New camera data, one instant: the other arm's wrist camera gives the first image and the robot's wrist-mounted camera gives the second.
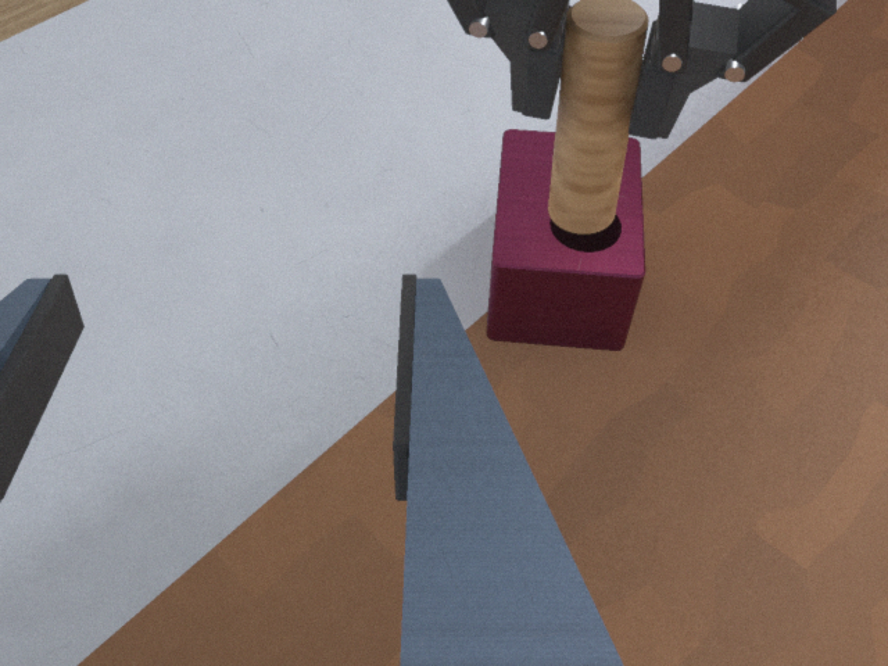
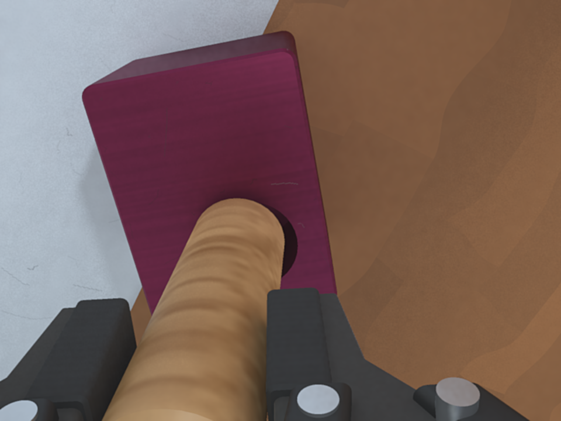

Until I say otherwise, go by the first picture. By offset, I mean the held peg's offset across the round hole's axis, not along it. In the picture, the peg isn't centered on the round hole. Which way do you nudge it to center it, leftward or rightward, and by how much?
Rightward, 2 mm
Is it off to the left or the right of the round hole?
left
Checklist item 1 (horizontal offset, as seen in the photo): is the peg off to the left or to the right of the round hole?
Left
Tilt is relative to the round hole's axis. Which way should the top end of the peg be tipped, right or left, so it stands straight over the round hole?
It should be tipped right.
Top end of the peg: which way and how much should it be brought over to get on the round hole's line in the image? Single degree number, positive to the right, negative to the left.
2°
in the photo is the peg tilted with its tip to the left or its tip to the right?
right
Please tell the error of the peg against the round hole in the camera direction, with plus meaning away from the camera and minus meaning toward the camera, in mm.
+3 mm
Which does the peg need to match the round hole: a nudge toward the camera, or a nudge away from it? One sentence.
It needs a nudge toward the camera.
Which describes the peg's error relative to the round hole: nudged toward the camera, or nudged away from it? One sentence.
It's nudged away from the camera.
